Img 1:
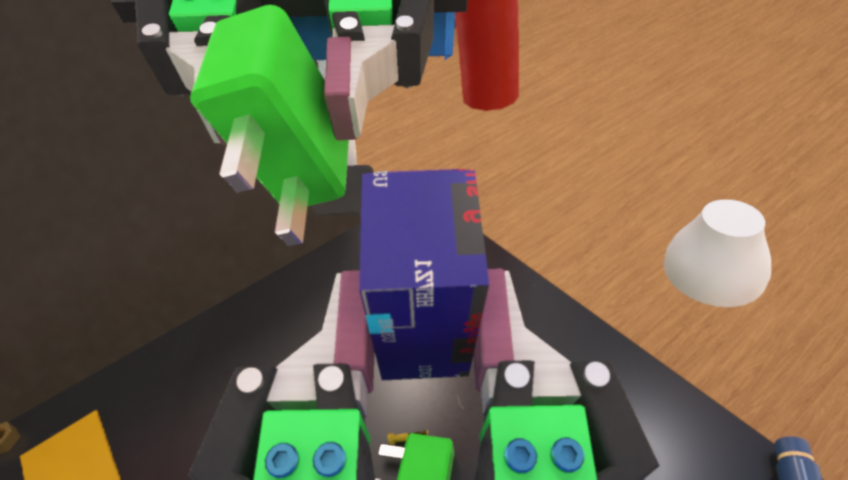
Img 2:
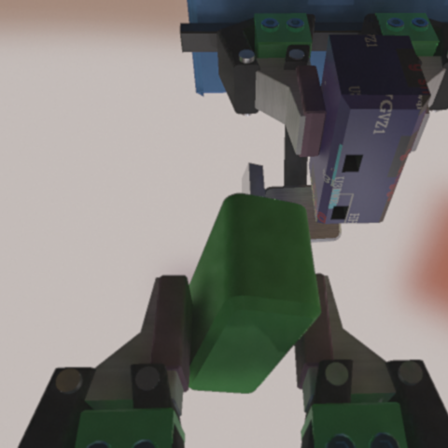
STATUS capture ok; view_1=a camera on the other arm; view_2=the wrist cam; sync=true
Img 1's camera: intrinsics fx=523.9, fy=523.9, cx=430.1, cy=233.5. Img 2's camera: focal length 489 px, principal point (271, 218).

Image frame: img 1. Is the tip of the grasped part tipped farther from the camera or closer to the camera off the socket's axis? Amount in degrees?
3° closer

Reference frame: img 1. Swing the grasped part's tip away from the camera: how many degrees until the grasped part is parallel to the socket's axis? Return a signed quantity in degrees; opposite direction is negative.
+3

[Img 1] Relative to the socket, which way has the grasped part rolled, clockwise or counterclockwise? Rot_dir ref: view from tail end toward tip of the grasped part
Clockwise

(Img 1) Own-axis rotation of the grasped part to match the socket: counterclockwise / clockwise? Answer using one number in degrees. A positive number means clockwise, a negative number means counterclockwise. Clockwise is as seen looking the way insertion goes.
-17

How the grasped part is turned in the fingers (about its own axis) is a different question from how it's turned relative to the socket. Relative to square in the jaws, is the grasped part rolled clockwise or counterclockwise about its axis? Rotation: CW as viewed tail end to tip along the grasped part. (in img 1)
Clockwise

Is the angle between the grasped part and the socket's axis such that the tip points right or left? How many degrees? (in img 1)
1° left
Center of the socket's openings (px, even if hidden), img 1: (398, 217)
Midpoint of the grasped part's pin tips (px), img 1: (264, 213)
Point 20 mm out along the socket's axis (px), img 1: (396, 150)
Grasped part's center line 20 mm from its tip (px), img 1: (276, 150)
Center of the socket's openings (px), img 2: (345, 189)
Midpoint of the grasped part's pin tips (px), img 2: (240, 197)
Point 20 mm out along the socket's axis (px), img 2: (356, 247)
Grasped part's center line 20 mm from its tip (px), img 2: (241, 255)
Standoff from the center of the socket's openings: 3 mm
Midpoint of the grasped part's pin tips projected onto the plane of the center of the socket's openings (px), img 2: (240, 190)
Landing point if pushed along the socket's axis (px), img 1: (263, 222)
